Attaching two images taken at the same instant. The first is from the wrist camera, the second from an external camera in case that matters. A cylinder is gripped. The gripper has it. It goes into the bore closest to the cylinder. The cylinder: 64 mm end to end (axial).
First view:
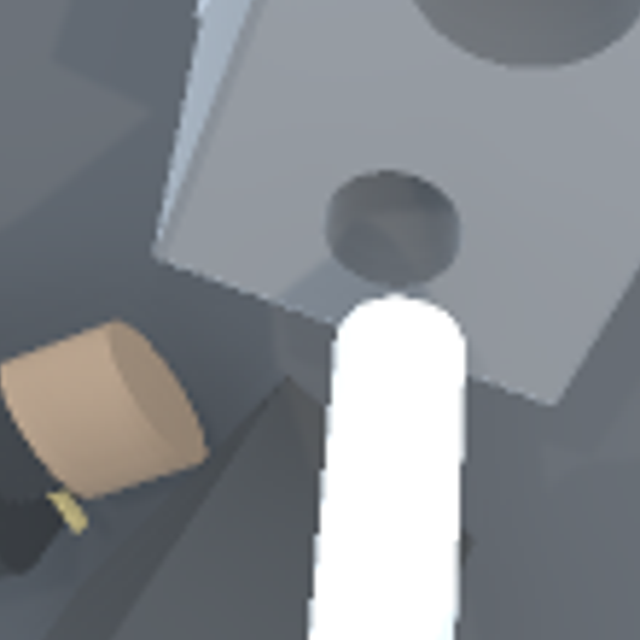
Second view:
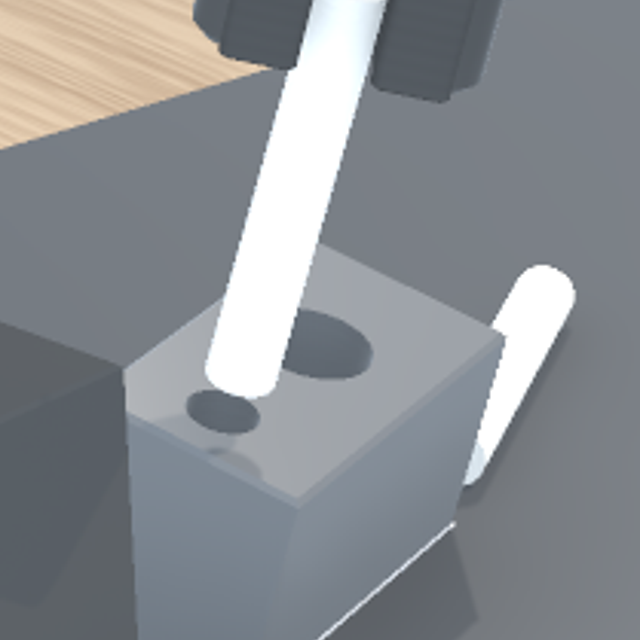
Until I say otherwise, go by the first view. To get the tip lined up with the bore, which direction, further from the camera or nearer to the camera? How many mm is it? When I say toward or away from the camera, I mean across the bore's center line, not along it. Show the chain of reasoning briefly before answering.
The first view: tip at (400, 348), bore at (393, 230)
The second view: tip at (240, 376), bore at (222, 411)
Let g be the gap along the axis, d the offset away from the first view's camera, and s the offset to the right in the first view
s ≈ 1.4 mm
In the first view it looks 8.5 mm out along the axis: 0.61 g + 0.79 d - 0.01 s = 8.5
In the second view it looks 5.4 mm out along the axis: 0.84 g - 0.53 d - 0.05 s = 5.4
Solving: g = 9.0 mm, d = 3.9 mm
Answer: Nearer, 3.9 mm

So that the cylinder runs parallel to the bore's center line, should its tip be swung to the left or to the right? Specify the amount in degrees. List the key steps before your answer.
Tip at (400, 348)
20 mm back along its center line: (388, 541)
If it were straight, that would be at (384, 537)
The difference has a component of 4.7 px to the right
At about 14.27 px/mm, that's 4.7 / 14.27 = 0.3 mm
Its tail end leans asin(0.3 / 20) = 1° that way, so its tip points to the left
Answer: Right, 1°

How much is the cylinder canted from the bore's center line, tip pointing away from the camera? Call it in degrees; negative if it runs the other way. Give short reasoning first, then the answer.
Tip at (400, 348)
20 mm back along its center line: (388, 541)
If it were straight, that would be at (384, 537)
The difference has a component of 3.9 px further from the camera
At about 10.08 px/mm, that's 3.9 / 10.08 = 0.4 mm
Its tail end leans asin(0.4 / 20) = 1° that way, so its tip points nearer to the camera
Answer: -1

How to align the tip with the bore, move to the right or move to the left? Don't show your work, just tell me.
Left
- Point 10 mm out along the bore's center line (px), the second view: (238, 352)
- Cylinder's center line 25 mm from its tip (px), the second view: (283, 226)
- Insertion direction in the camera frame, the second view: [-0.18, 0.81, 0.55]
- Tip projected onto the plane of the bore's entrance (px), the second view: (226, 428)
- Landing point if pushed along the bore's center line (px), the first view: (407, 273)
